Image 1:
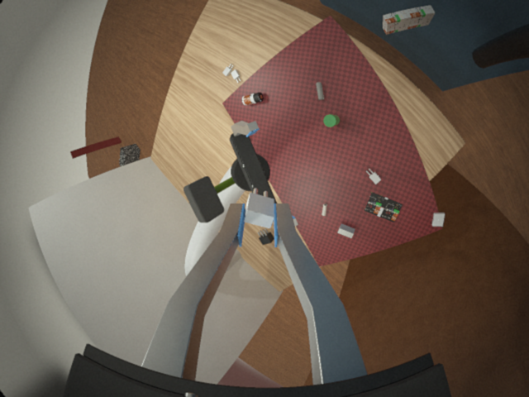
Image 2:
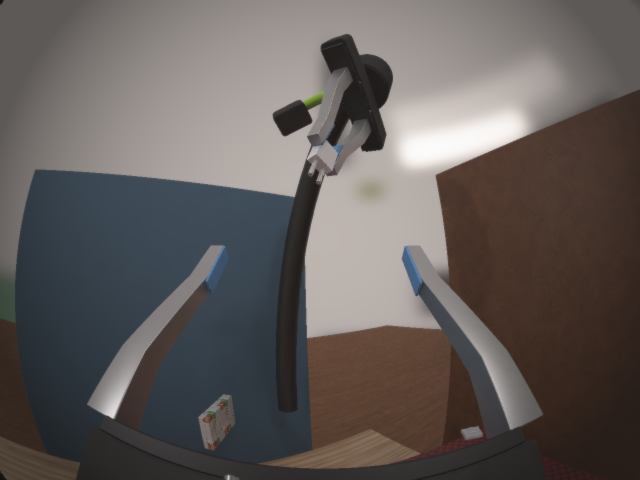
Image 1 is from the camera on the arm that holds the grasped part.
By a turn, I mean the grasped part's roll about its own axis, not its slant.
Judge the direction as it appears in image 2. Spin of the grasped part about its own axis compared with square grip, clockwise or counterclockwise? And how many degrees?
18° counterclockwise

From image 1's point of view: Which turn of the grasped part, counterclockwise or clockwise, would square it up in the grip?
Counterclockwise

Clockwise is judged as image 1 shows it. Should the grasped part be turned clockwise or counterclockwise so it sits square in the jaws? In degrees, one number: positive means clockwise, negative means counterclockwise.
-18
